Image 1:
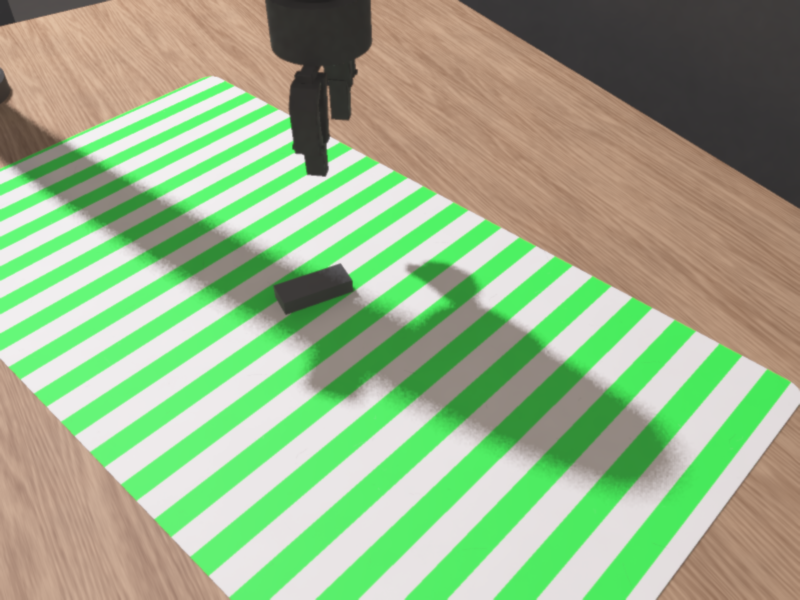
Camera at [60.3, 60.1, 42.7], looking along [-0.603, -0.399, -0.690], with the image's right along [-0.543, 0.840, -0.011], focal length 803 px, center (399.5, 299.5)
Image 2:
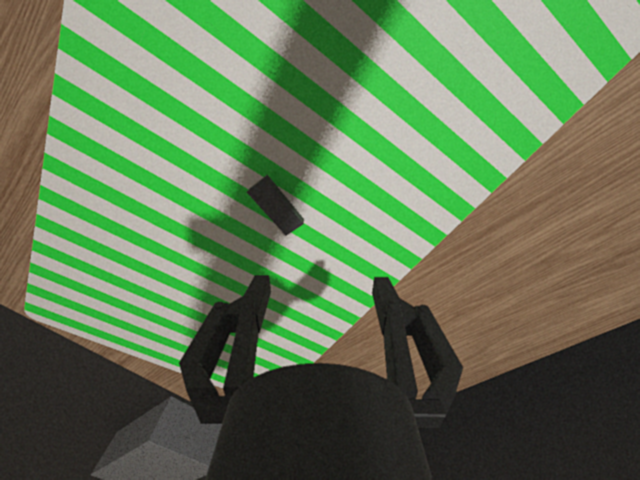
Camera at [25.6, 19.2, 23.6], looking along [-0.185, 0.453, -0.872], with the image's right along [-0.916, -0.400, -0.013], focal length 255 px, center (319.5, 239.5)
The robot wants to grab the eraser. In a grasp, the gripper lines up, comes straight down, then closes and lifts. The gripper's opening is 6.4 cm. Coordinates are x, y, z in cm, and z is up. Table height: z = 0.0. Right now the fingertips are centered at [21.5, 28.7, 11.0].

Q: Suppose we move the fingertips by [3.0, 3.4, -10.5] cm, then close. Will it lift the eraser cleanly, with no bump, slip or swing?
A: No
